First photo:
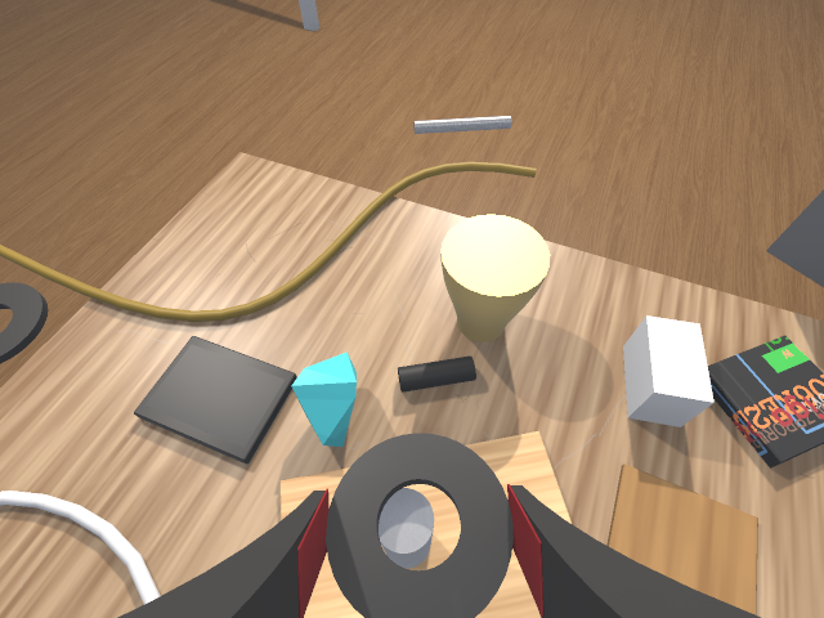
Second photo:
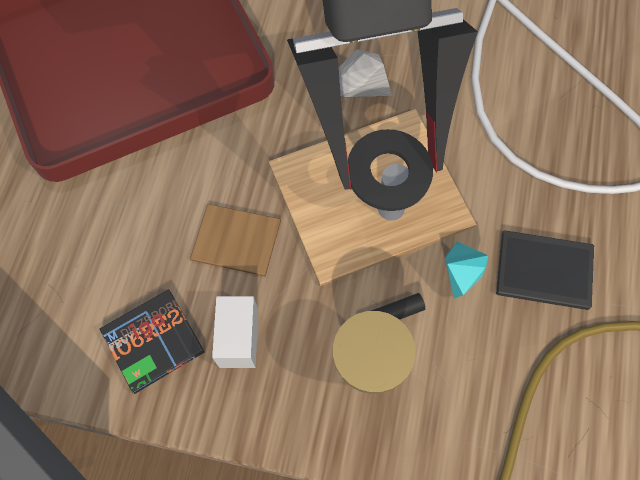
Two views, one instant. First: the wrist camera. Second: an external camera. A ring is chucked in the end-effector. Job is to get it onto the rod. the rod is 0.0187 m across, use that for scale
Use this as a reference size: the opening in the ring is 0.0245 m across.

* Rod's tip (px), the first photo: x=404, y=519
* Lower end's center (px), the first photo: x=419, y=526
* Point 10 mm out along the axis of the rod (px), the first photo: x=403, y=513
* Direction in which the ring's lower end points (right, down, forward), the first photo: [0.07, 0.61, 0.79]
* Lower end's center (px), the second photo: x=389, y=171
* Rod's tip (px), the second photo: x=396, y=176
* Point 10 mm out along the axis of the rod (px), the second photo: x=398, y=169
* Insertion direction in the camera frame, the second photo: [0.02, 0.38, 0.93]
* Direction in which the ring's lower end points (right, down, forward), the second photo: [-0.05, 0.33, 0.94]
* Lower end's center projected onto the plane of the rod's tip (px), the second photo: x=388, y=174
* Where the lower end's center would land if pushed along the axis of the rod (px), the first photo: x=419, y=528
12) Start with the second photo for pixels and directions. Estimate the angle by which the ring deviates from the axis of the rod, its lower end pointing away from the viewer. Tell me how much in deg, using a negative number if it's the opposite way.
2
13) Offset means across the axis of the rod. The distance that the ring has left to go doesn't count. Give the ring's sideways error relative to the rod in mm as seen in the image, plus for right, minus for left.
-5.4 mm
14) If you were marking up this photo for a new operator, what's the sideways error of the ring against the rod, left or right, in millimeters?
Left, 5.4 mm
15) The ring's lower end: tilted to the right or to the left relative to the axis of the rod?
Left
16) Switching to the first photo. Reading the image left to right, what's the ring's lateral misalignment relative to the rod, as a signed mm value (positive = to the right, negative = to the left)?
+4.7 mm
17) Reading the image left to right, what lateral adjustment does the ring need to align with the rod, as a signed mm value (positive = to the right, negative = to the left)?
-4.7 mm
